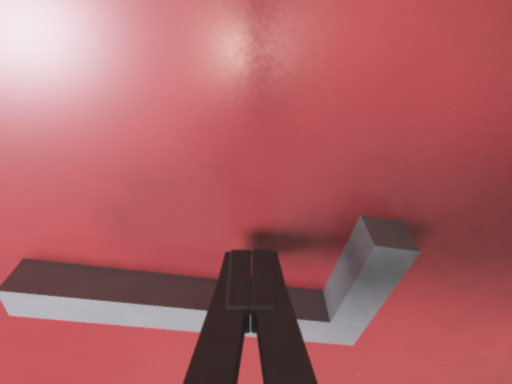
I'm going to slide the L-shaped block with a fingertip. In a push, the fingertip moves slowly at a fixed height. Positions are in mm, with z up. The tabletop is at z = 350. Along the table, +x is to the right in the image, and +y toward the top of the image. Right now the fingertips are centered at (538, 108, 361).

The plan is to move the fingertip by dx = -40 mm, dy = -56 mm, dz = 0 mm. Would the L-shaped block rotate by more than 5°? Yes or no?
Yes

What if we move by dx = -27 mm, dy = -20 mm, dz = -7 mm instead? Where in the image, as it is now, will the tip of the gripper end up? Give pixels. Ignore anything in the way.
(193, 281)

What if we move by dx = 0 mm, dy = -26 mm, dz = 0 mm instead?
(251, 300)
